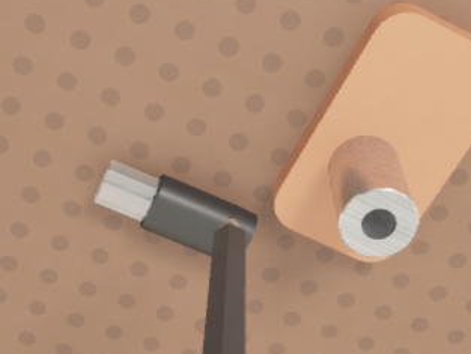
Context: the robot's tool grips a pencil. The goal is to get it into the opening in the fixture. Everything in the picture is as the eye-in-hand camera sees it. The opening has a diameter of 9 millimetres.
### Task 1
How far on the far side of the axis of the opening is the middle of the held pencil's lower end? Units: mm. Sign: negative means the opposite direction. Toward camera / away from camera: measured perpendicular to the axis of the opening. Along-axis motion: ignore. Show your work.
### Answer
Leading end at (231, 217), opening at (378, 224)
Gap along the axis ≈ 4.3 mm
Pushed straight in, it lands at (231, 209)
Its miss has a component of 33.5 px closer to the camera
Scale that way ≈ 3.49 px/mm
Offset = 33.5 / 3.49 = 9.6 mm
=> -9.6

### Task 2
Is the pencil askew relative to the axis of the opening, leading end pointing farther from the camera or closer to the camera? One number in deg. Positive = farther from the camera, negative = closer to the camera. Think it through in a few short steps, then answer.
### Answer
Leading end at (231, 217)
50 mm back along its center line: (226, 301)
If it were straight, that would be at (229, 340)
The difference has a component of 36.5 px closer to the camera
At about 4.2 px/mm, that's 36.5 / 4.2 = 8.7 mm
Its tail end leans asin(8.7 / 50) = 10° that way, so its leading end points farther from the camera
=> 10

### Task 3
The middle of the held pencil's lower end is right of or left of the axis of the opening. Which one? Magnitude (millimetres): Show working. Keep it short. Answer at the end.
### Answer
Leading end at (231, 217), opening at (378, 224)
Gap along the axis ≈ 4.3 mm
Pushed straight in, it lands at (231, 209)
Its miss has a component of 144.6 px left
Scale that way ≈ 4.02 px/mm
Offset = 144.6 / 4.02 = 36.0 mm
=> Left, 36.0 mm
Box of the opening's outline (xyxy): [361, 208, 396, 239]
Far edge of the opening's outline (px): (380, 239)
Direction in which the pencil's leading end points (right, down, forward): [0.03, -0.31, 0.95]
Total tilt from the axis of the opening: 10°
